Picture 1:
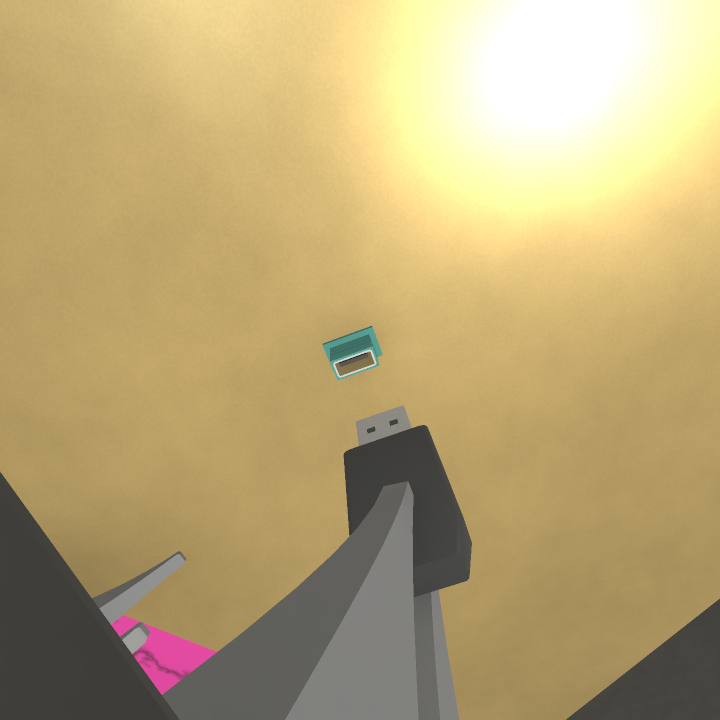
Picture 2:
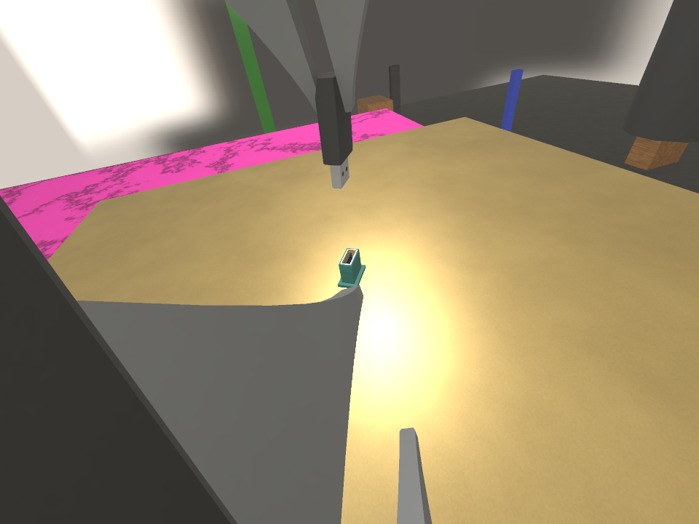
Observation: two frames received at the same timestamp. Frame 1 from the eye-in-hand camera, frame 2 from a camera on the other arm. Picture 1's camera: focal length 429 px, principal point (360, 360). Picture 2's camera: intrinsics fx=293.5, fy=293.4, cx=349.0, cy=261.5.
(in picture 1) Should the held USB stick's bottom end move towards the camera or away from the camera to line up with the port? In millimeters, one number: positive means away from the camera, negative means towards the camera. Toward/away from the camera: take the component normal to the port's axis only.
0.6
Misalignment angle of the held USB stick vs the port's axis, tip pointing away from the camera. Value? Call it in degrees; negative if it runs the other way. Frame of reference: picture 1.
-4
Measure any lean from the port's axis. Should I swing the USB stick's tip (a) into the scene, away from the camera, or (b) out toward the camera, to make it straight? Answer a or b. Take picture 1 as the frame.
a
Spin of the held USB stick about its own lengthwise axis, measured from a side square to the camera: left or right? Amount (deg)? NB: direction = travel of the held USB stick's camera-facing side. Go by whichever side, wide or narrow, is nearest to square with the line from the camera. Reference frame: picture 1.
Left, 7°
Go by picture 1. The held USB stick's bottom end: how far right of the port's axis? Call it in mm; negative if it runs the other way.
4.5
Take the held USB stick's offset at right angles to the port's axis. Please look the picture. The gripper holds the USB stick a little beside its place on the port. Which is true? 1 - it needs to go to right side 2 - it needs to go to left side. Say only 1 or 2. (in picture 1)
2
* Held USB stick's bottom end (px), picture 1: (382, 420)
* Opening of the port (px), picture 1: (354, 363)
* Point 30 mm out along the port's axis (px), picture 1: (361, 406)
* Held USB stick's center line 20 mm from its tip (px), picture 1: (395, 476)
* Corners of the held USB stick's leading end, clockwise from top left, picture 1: (355, 420), (403, 404), (409, 419), (361, 435)
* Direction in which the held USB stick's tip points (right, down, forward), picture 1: [-0.08, -0.42, 0.90]
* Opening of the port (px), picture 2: (349, 256)
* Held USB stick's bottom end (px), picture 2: (341, 182)
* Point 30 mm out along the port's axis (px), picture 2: (340, 207)
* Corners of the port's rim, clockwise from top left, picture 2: (348, 249), (356, 250), (349, 264), (341, 263)
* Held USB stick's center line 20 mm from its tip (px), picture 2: (337, 138)
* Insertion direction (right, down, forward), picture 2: [0.13, 0.77, 0.62]
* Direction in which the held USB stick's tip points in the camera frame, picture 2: [0.07, 0.76, 0.65]
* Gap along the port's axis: 40.3 mm
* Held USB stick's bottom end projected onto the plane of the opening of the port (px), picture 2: (351, 251)
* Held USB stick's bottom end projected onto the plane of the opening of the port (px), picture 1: (368, 359)
